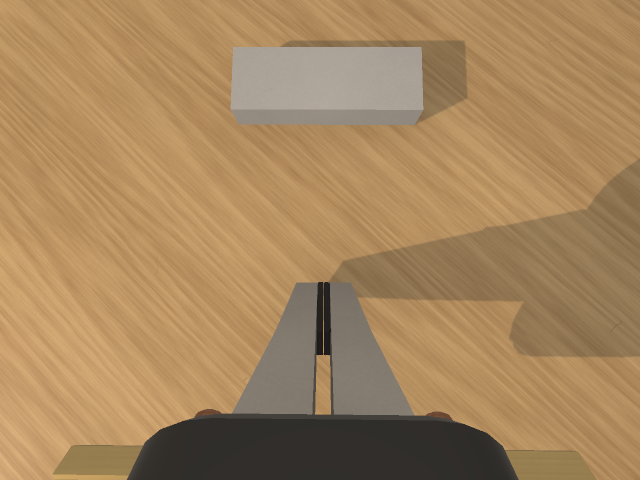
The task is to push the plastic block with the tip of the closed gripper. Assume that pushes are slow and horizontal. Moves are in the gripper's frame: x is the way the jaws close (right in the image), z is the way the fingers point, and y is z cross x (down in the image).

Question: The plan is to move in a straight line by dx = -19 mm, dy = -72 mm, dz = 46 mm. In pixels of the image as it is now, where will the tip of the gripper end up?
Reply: (272, 55)

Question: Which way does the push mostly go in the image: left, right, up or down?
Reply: up

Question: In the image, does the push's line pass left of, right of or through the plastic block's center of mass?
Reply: Left of it

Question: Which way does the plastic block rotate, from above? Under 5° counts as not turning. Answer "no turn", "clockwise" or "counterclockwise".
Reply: clockwise

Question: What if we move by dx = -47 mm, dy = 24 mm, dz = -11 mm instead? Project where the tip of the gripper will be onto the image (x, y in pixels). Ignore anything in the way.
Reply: (184, 370)

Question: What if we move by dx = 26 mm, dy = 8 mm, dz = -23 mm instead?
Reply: (413, 363)
